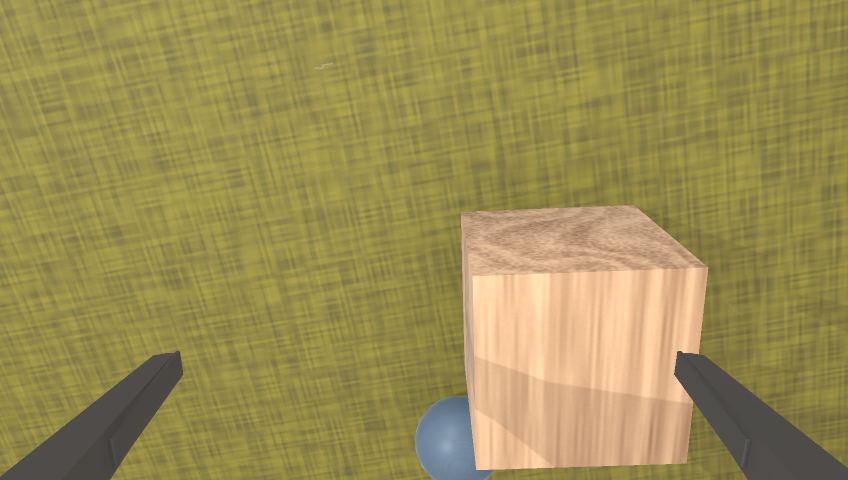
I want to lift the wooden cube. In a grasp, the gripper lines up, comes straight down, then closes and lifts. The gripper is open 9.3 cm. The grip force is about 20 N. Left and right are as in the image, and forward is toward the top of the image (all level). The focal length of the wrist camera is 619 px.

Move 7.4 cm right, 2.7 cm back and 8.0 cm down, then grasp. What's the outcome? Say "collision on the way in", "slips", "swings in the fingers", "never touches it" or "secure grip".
collision on the way in

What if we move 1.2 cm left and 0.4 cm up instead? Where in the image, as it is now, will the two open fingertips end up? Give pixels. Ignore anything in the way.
(111, 372) and (619, 372)
